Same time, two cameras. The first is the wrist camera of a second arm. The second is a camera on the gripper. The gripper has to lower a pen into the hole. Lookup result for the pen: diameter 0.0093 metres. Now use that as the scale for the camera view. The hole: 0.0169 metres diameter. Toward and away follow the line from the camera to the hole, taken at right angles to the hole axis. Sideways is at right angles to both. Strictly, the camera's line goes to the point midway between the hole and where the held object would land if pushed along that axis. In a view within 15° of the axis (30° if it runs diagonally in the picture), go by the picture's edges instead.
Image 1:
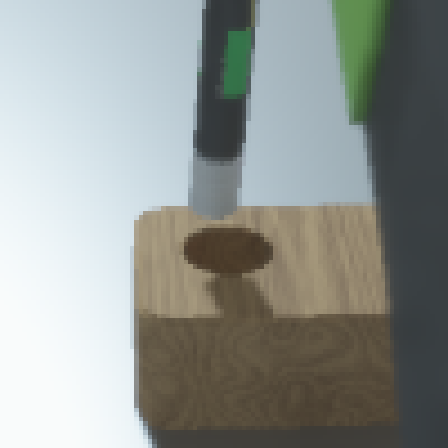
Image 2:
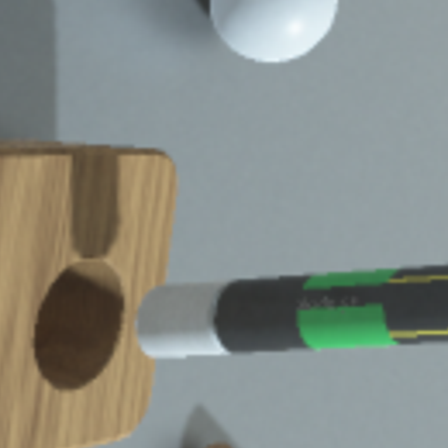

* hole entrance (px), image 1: [228, 249]
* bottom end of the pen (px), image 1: [213, 207]
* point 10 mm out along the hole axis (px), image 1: [230, 203]
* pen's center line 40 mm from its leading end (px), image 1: [229, 20]
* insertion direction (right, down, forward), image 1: [0.01, 0.94, 0.35]
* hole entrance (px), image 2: [82, 322]
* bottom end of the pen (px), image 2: [153, 321]
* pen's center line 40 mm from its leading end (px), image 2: [400, 306]
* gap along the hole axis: 9.6 mm
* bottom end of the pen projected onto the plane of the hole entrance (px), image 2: [99, 314]
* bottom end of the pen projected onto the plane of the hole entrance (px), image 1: [211, 252]
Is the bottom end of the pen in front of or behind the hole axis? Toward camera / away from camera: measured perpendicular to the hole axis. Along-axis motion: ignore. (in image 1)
in front
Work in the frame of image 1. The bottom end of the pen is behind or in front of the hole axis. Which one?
in front
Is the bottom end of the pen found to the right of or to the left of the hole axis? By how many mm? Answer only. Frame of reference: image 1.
left, 3.1 mm
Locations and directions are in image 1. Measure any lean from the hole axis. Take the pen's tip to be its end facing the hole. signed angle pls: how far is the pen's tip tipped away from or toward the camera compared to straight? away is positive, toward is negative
+7.9°
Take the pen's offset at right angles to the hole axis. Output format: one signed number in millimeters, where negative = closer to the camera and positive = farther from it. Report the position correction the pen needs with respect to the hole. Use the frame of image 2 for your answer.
-3.0
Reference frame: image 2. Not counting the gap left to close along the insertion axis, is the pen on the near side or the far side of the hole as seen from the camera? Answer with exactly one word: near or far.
far
